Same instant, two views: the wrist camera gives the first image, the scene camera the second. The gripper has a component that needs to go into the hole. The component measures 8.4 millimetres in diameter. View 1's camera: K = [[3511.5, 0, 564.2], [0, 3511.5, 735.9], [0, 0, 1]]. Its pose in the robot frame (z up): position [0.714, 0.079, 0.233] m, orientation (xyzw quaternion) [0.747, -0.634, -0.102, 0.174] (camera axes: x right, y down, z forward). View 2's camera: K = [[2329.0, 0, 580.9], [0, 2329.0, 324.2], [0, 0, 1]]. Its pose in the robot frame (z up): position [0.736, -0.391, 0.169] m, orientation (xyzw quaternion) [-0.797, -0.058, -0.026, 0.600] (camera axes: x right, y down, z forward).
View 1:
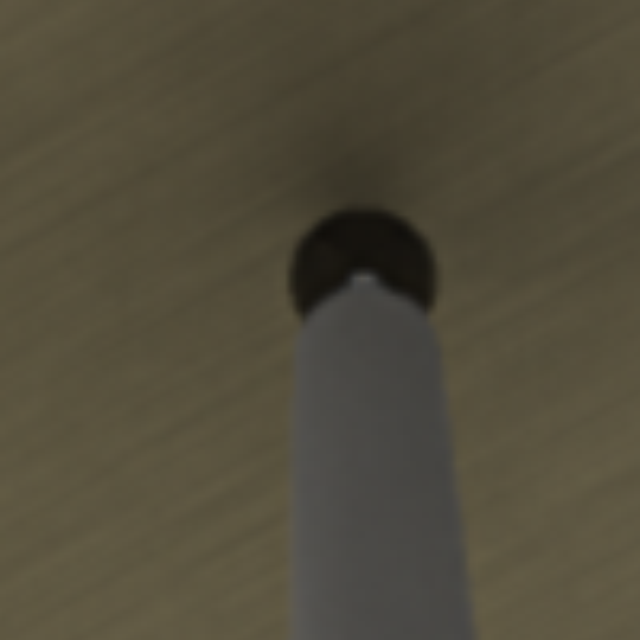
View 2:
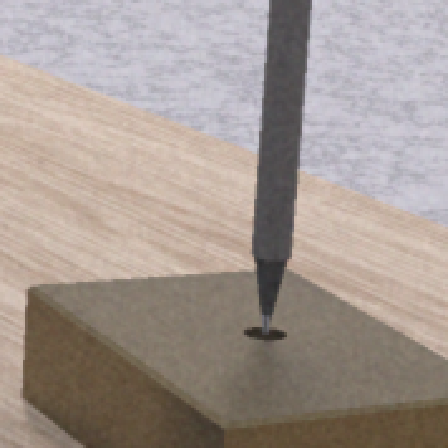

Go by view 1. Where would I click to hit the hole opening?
(363, 280)
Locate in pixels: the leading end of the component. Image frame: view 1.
(363, 281)
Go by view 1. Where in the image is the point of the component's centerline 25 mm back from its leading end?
(370, 405)
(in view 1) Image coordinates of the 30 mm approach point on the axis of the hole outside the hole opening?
(371, 433)
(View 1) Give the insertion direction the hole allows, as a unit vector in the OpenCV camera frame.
[-0.07, -0.39, 0.92]
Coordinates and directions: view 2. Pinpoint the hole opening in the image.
(265, 333)
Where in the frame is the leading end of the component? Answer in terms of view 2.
(265, 333)
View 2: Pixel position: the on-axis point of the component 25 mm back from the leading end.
(274, 216)
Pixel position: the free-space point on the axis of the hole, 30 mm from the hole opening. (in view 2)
(276, 193)
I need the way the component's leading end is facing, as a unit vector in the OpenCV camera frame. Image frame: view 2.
[-0.11, 0.95, 0.28]
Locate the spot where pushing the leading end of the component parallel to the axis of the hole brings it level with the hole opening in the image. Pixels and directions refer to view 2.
(265, 333)
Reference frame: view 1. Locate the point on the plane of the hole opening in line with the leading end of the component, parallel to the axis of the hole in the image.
(363, 280)
